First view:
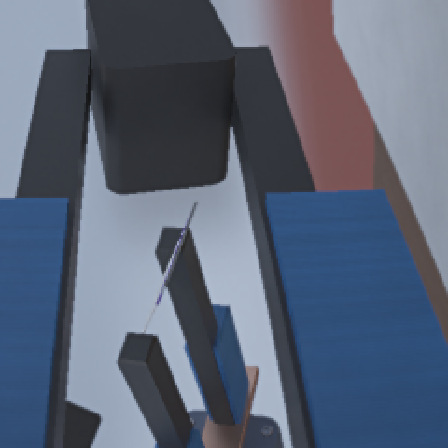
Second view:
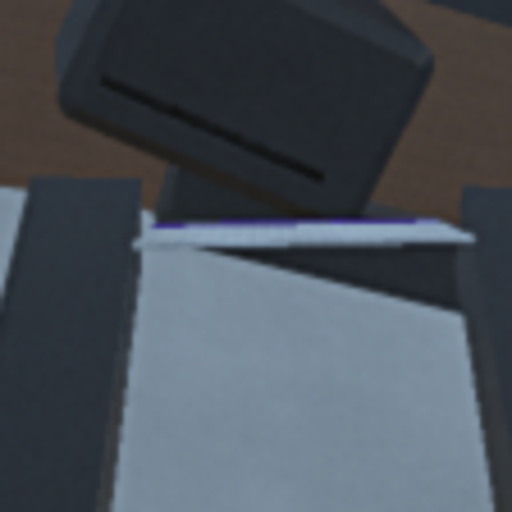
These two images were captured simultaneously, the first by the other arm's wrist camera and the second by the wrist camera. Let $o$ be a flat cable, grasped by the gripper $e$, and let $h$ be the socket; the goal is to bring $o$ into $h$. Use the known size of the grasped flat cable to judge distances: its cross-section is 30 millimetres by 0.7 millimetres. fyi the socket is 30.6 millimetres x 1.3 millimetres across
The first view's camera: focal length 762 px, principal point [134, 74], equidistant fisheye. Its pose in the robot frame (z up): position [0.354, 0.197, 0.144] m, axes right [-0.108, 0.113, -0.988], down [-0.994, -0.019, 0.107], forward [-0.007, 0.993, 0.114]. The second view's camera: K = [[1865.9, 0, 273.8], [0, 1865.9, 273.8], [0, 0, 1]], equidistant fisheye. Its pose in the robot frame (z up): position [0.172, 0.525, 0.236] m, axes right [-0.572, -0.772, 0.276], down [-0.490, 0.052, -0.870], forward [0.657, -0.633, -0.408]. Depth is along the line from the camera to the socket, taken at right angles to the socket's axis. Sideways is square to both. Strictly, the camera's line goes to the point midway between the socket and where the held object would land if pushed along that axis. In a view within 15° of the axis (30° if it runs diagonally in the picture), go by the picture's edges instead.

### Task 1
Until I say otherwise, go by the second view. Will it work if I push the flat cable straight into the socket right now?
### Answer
Not yet. Swing the flat cable's tail end 16° farther from the camera, pivoting on its leading end. Roll it 26° clockwise, as seen from its tail end. Move the flat cable 4 mm left and 5 mm closer to the camera. Then slide it straight in.
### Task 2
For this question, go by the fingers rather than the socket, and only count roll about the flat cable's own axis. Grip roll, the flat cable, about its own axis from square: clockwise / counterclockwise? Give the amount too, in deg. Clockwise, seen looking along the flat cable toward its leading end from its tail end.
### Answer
counterclockwise, 2°
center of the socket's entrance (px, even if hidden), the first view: [180, 134]
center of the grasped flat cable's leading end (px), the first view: [181, 242]
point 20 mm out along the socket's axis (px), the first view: [178, 195]
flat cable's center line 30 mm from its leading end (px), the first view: [156, 297]
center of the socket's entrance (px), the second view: [214, 131]
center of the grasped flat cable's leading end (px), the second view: [294, 223]
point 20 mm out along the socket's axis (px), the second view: [230, 173]
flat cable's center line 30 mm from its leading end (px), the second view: [300, 237]
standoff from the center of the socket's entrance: 31 mm
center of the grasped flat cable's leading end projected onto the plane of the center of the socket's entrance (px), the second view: [260, 150]
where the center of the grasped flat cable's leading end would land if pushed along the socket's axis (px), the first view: [185, 150]
